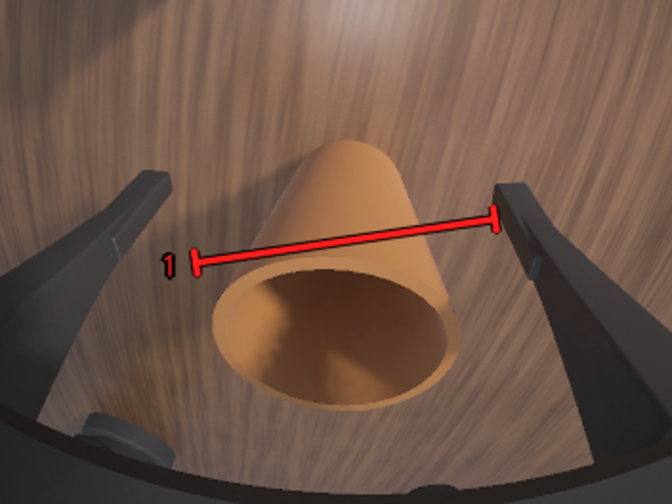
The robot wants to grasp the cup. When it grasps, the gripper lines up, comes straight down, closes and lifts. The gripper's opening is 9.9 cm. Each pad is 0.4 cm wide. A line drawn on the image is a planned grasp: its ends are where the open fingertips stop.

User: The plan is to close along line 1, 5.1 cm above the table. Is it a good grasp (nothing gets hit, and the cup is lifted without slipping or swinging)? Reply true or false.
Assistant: true
